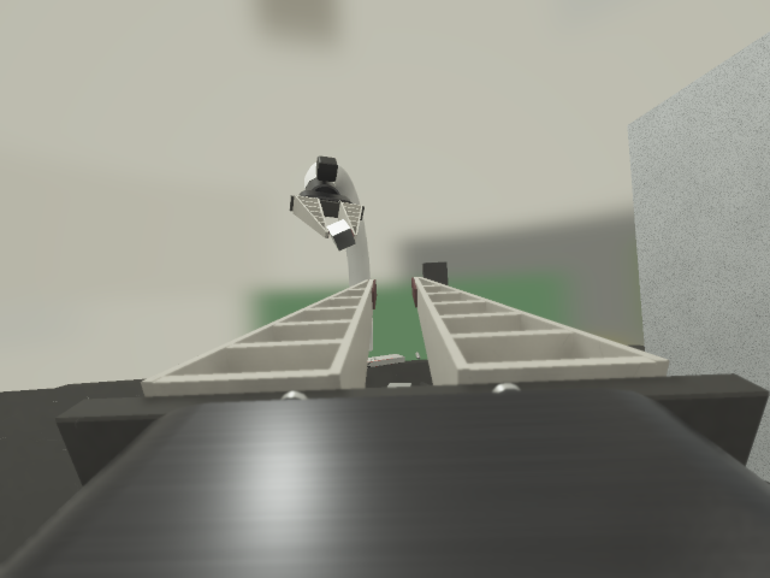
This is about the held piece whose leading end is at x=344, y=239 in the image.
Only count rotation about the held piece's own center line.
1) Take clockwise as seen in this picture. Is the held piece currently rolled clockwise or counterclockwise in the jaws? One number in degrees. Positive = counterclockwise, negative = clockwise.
30

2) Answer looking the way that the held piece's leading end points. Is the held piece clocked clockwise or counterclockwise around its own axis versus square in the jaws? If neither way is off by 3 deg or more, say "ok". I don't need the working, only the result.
clockwise

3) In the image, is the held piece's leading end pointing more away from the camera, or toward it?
toward
